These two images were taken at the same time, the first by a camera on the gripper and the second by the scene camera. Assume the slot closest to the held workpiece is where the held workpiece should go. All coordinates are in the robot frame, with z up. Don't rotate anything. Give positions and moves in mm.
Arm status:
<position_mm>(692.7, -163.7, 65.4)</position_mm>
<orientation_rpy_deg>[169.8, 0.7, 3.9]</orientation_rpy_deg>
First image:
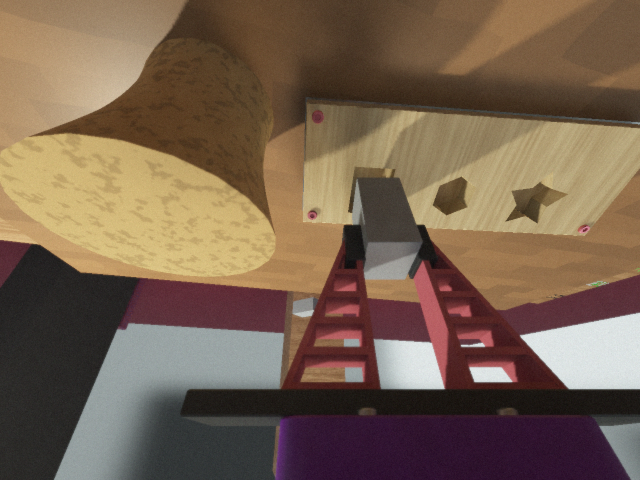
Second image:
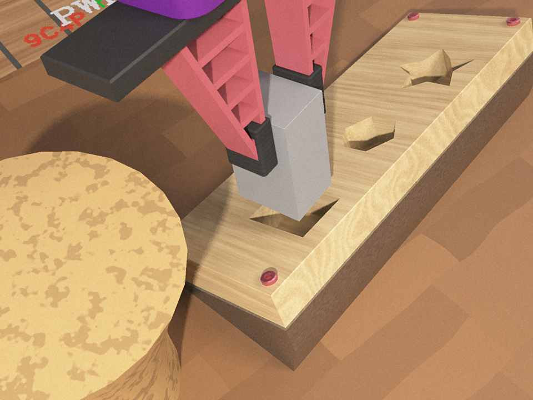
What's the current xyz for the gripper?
(692.7, -163.7, 65.4)
